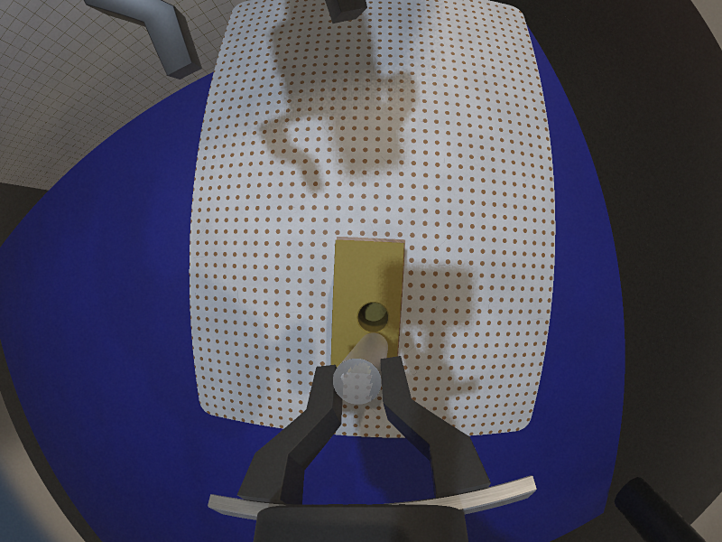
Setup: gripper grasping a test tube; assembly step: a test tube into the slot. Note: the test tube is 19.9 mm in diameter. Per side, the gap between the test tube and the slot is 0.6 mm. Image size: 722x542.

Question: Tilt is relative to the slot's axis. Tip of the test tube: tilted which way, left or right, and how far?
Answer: 4.1° to the right

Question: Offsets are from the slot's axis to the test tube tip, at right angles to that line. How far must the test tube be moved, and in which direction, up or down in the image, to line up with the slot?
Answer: 18.2 mm up

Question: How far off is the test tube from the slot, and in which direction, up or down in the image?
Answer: 18.2 mm down

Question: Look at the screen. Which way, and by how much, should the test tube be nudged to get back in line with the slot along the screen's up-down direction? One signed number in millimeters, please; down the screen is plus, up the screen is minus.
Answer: -18.2 mm

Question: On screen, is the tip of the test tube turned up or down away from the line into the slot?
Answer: down

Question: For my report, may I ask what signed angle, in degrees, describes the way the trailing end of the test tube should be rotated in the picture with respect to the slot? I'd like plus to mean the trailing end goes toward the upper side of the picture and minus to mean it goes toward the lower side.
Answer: -7.3°
